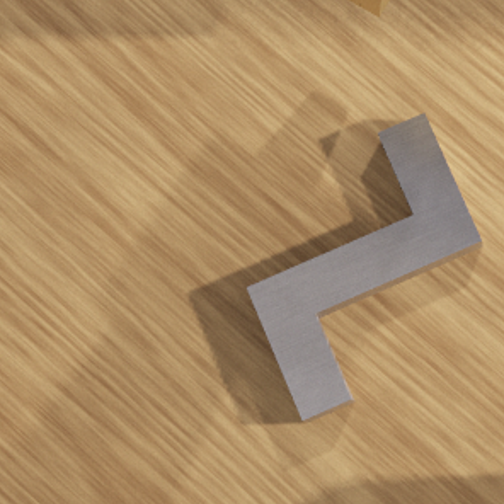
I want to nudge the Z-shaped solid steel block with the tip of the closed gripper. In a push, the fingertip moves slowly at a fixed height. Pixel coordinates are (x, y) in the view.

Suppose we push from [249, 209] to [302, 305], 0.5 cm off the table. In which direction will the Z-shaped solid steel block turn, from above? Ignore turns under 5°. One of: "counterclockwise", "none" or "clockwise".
counterclockwise

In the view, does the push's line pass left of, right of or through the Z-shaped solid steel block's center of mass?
Left of it

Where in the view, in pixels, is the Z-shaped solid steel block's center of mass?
[366, 266]

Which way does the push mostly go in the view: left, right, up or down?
down
